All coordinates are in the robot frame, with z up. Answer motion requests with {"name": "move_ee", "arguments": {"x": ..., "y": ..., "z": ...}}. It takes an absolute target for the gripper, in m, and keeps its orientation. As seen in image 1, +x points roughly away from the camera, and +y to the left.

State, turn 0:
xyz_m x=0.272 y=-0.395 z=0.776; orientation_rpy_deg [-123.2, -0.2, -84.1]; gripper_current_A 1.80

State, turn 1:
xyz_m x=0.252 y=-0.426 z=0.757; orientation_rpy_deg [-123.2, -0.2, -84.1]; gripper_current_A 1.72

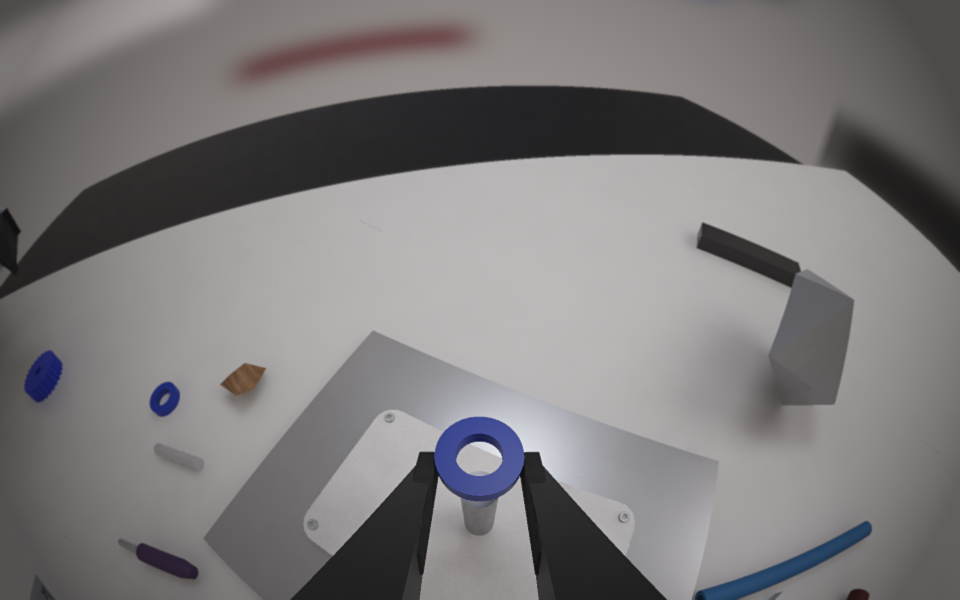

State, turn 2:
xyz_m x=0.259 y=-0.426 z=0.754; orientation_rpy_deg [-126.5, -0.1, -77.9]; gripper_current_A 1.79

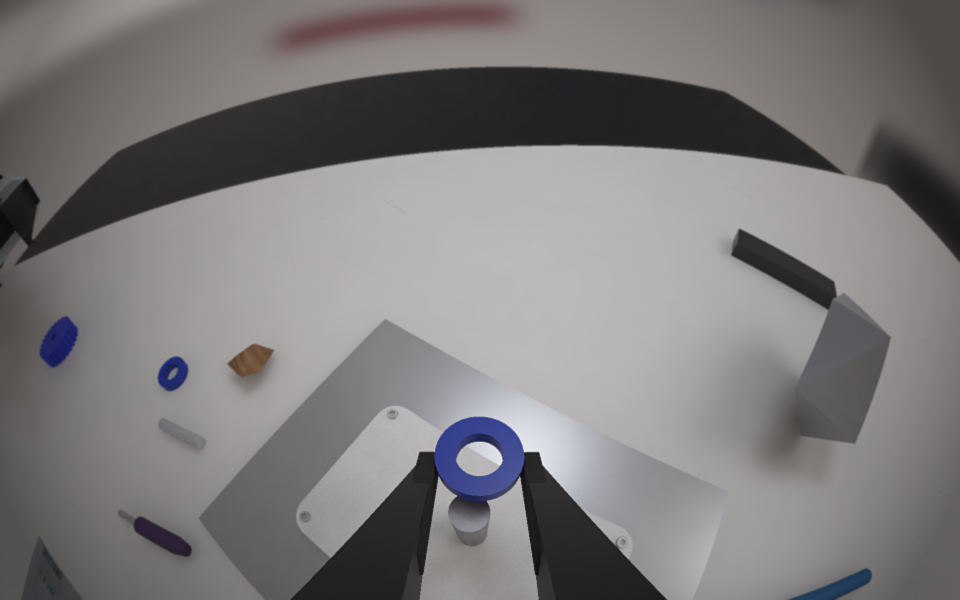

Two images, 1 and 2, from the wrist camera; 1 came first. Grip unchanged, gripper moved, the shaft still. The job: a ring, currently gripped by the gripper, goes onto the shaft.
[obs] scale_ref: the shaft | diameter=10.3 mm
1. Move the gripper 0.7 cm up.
{"name": "move_ee", "arguments": {"x": 0.259, "y": -0.426, "z": 0.761}}

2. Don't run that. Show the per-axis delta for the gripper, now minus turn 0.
x=-0.013 y=-0.031 z=-0.022
